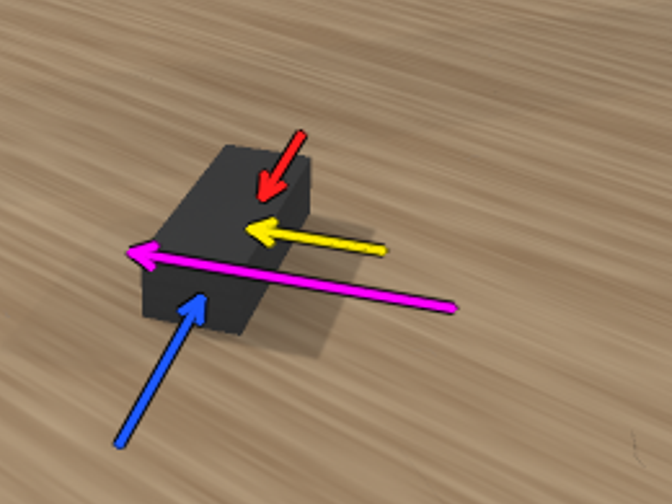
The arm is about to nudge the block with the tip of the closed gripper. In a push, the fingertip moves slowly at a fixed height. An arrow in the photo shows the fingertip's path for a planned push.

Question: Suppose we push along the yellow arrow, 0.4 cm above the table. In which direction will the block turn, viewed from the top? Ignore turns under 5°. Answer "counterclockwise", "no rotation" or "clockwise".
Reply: counterclockwise
